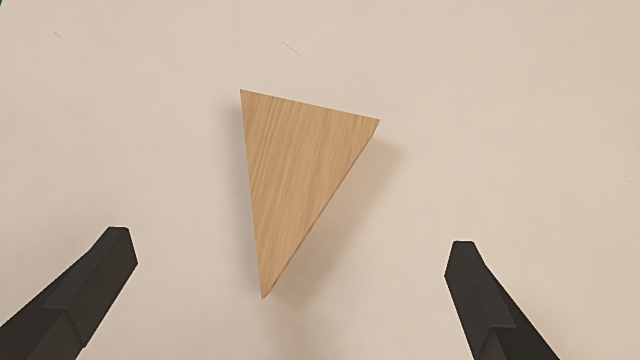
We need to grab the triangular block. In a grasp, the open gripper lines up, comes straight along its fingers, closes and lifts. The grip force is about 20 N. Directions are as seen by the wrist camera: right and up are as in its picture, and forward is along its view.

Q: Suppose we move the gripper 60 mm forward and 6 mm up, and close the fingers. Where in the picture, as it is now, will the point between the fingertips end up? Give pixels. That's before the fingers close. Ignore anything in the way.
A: (299, 218)

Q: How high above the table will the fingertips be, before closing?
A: 10 mm

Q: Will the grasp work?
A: Yes.

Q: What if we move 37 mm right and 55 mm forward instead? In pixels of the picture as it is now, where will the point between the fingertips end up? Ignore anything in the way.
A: (375, 231)

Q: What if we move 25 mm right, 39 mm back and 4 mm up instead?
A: (378, 265)
